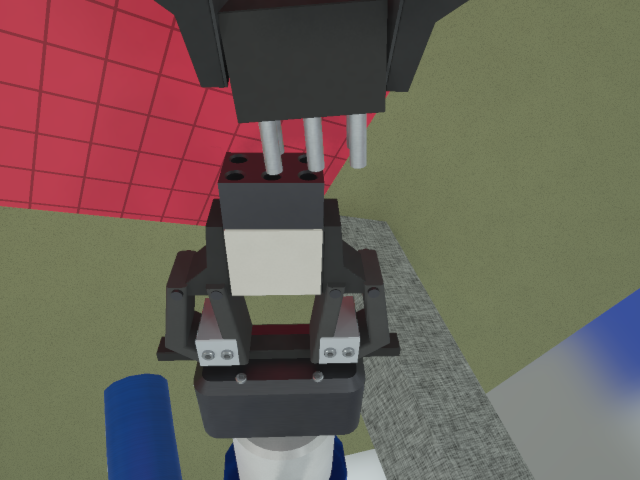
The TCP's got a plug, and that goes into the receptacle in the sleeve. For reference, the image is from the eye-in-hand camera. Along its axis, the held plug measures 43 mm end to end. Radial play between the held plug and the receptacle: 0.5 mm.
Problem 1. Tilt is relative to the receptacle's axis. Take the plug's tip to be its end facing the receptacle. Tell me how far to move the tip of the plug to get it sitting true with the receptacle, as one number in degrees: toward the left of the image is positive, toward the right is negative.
6°
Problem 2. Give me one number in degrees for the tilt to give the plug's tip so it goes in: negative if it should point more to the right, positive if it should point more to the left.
+6°
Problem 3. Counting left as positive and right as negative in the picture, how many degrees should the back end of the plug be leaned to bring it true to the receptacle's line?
-6°
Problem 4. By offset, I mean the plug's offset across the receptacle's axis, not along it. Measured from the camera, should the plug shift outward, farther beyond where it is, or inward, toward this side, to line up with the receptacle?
Outward
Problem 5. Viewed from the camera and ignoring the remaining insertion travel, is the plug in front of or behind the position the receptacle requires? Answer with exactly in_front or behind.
in_front
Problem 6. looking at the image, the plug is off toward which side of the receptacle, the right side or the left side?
the right side
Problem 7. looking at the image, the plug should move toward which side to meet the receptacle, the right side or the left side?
the left side
